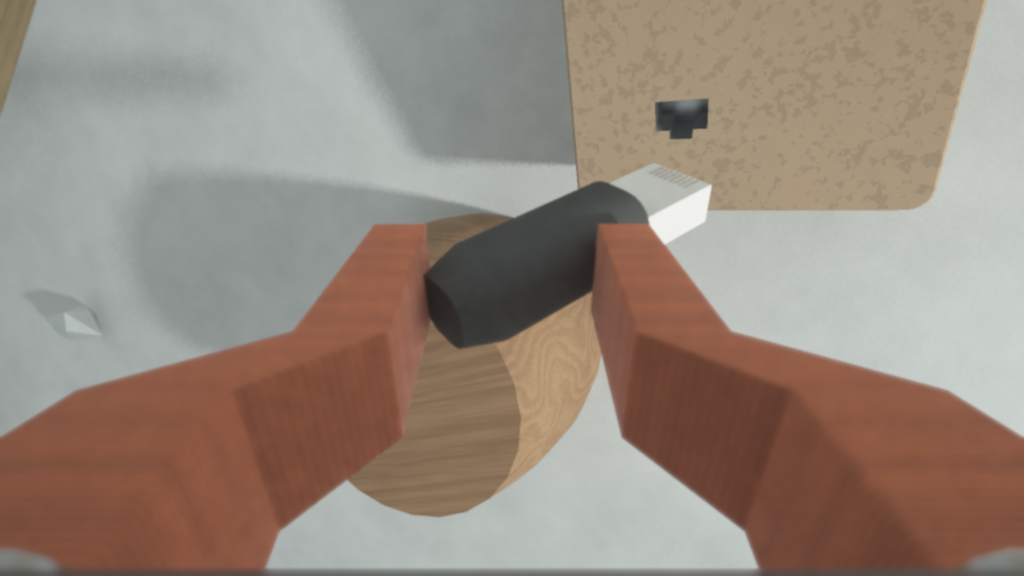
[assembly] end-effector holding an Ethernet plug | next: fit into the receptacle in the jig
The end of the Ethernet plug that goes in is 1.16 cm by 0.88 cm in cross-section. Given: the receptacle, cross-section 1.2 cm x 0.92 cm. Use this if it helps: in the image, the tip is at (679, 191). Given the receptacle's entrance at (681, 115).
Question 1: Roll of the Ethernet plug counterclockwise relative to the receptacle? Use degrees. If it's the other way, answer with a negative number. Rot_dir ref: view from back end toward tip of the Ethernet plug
-8.2
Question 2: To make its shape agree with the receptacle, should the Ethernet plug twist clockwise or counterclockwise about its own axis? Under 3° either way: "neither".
Counterclockwise
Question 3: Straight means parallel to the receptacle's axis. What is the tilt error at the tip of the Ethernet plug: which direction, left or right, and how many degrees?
Right, 33.4°
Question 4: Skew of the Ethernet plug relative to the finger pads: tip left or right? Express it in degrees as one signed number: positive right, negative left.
52.3
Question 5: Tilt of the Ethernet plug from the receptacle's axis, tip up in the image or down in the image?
Up
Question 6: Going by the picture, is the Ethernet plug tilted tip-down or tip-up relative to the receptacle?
tip-up
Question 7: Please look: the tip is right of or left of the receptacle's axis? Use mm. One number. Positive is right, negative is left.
3.1
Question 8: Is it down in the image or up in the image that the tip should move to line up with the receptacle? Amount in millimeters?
Up, 0.6 mm
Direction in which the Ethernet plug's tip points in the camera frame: [0.79, -0.41, 0.45]
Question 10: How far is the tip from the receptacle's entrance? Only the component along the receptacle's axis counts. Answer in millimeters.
Can't tell exactly when looking along the axis: probably 42 to 56 mm. A side view would settle it.
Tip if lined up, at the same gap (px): (661, 185)
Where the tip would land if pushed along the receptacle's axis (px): (694, 119)
